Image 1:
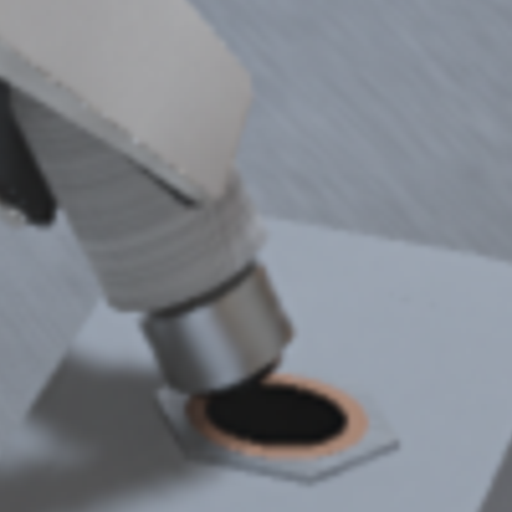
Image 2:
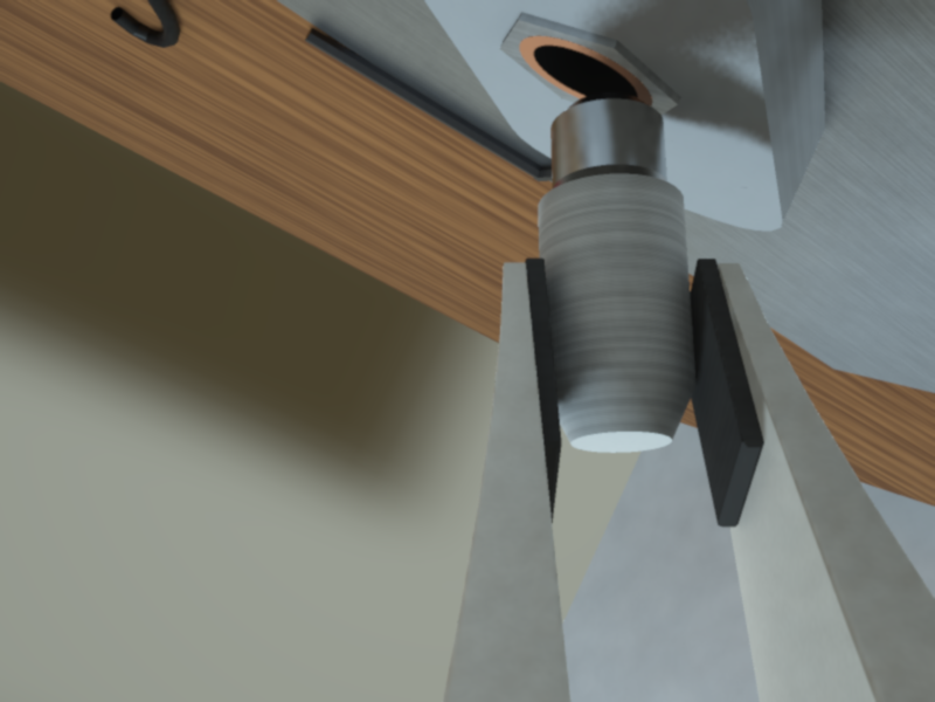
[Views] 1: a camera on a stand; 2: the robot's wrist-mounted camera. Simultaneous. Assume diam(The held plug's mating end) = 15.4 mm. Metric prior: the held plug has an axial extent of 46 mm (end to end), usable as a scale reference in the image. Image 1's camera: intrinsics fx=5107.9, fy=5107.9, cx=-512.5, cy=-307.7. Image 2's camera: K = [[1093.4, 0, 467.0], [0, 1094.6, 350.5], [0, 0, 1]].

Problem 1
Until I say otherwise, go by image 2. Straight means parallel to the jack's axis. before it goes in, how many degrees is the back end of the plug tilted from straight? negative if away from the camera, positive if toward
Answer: +15°

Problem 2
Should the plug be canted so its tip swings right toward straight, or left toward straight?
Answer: Right

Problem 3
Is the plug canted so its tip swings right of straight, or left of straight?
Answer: Left

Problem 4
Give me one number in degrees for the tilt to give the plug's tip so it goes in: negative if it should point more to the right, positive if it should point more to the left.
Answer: -24°

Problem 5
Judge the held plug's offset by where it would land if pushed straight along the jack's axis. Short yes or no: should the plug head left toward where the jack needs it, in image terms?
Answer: Yes

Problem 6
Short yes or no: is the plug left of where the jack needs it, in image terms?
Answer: No

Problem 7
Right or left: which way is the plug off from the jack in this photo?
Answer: It's off to the right.

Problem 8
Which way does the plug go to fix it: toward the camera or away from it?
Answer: Away from the camera, 0.7 mm.

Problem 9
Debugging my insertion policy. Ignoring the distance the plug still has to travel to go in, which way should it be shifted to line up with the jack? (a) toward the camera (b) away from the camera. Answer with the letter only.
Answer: b
